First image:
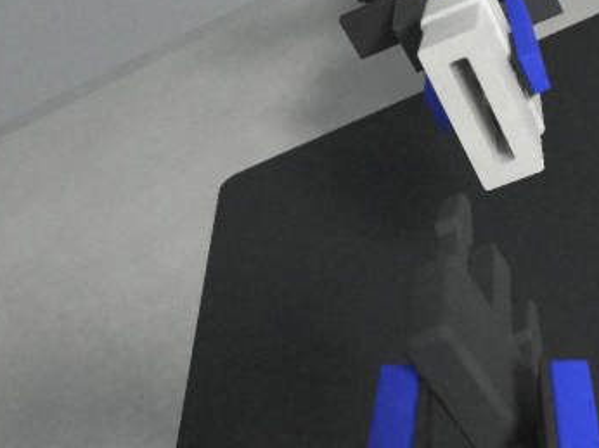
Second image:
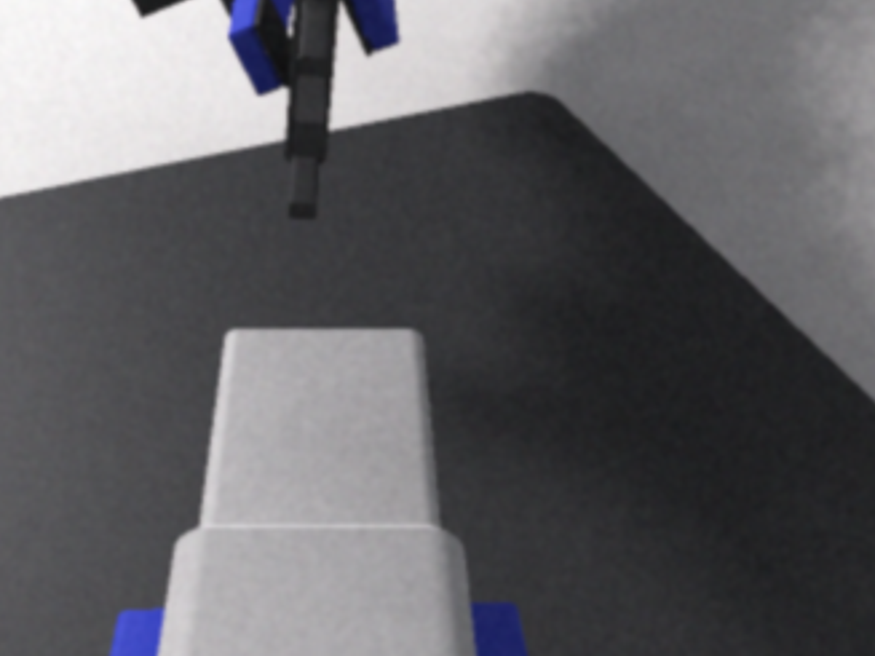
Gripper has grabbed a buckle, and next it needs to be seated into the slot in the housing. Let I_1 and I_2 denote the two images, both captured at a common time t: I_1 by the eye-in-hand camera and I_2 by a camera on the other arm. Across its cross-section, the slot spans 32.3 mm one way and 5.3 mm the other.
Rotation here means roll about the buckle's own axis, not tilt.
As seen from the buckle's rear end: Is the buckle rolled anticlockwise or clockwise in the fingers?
Anticlockwise

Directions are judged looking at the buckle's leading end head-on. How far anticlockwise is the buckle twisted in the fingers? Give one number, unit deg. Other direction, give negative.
-28

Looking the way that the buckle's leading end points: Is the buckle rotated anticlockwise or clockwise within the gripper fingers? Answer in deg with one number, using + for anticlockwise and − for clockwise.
28
